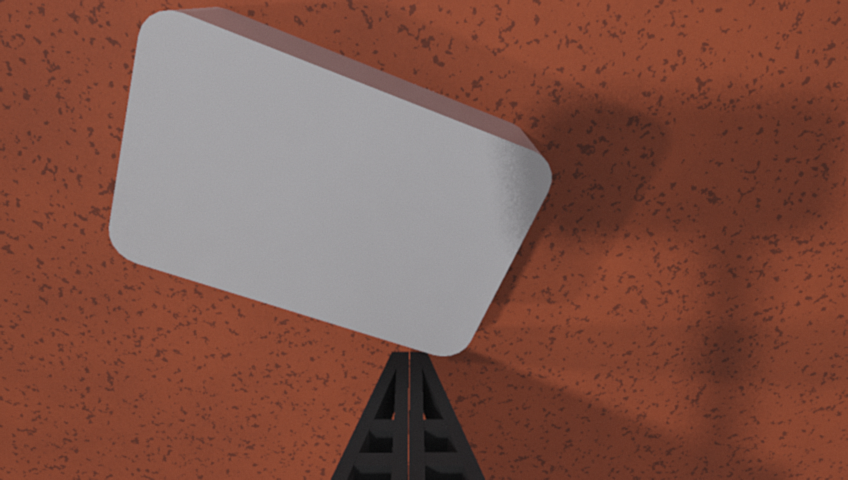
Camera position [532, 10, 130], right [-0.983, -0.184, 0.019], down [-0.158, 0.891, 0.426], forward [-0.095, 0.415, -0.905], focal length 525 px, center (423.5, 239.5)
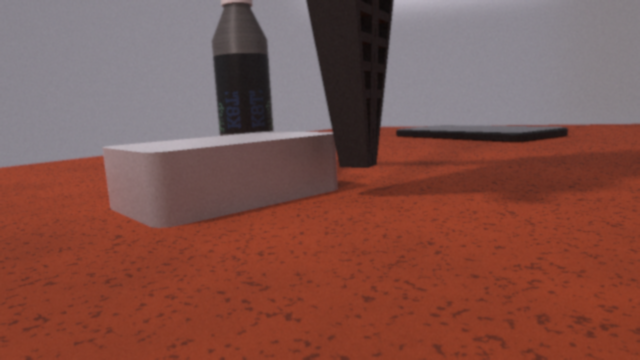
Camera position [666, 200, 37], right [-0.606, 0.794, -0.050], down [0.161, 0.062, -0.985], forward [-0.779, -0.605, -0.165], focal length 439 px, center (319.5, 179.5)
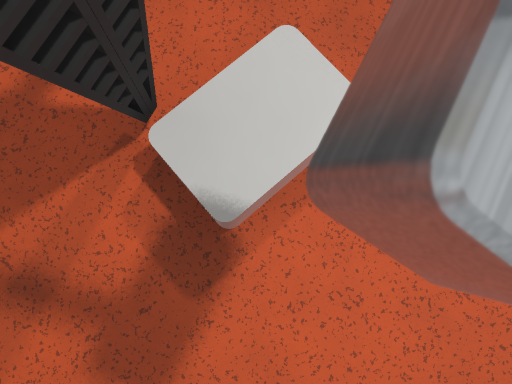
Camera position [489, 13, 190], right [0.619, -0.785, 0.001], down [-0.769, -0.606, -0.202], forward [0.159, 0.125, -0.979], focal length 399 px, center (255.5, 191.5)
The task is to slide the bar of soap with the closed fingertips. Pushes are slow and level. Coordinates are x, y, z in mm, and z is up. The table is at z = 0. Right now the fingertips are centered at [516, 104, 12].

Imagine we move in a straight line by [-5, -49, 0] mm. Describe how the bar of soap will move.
It slides, and turns counterclockwise by about 35° (seen from above).
